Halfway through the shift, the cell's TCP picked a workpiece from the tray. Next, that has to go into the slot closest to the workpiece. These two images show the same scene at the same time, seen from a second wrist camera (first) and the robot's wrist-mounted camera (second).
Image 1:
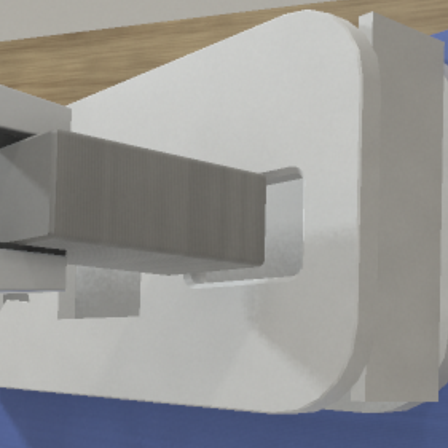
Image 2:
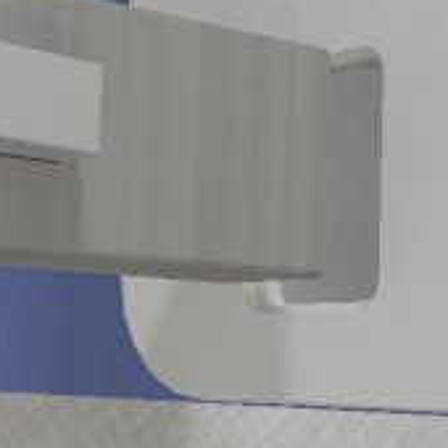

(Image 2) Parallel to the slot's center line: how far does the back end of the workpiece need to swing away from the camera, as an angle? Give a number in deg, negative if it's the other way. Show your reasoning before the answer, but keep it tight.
If it were straight, the workpiece would be seen about 45° from end-on
It's seen about 45° from end-on
Its back end leans 45 - 45 = 0°
Final answer: 0
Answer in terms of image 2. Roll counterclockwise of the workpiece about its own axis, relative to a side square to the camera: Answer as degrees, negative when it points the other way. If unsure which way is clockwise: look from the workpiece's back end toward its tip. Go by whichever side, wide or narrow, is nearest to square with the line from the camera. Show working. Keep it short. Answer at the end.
Across its tip, its midline runs from [272, 276] to [277, 66]
Square to the camera, that would run from [256, 274] to [294, 64]
So it's rolled about 12° counterclockwise
Final answer: +12
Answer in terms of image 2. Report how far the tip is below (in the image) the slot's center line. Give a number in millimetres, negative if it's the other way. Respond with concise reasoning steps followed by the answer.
Tip at [275, 170], slot at [309, 185]
Gap along the axis ≈ 6.1 mm
Pushed straight in, it lands at [309, 175]
Its miss has a component of 9.5 px up in the image
Scale that way ≈ 7.95 px/mm
Offset = 9.5 / 7.95 = 1.2 mm
Final answer: -1.2
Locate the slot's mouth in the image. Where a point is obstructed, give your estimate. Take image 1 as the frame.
[239, 231]
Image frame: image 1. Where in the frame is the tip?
[214, 228]
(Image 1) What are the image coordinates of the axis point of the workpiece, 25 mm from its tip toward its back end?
[120, 213]
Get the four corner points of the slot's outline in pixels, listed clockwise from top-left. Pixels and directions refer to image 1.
[189, 193], [300, 170], [297, 275], [186, 284]
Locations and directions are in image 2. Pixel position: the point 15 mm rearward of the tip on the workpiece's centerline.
[184, 157]
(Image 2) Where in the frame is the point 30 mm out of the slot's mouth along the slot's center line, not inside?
[125, 160]
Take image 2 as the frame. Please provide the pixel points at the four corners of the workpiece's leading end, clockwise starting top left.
[230, 77], [329, 53], [324, 273], [225, 278]
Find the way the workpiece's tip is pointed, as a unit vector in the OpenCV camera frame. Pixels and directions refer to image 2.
[0.85, 0.03, 0.52]
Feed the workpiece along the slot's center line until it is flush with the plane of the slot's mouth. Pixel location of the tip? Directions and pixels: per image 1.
[234, 231]
